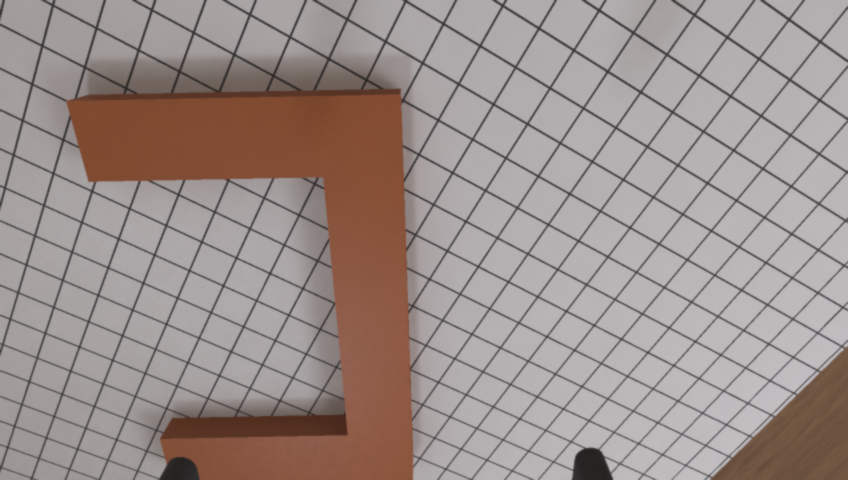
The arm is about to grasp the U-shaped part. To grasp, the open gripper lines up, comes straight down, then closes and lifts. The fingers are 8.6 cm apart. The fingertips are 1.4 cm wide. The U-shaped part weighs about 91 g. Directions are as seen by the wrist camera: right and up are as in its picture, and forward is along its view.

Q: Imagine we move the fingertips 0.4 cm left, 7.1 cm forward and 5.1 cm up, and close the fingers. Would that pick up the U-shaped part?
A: Yes.

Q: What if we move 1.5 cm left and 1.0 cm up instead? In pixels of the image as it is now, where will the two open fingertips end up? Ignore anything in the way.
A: (135, 435) and (508, 427)
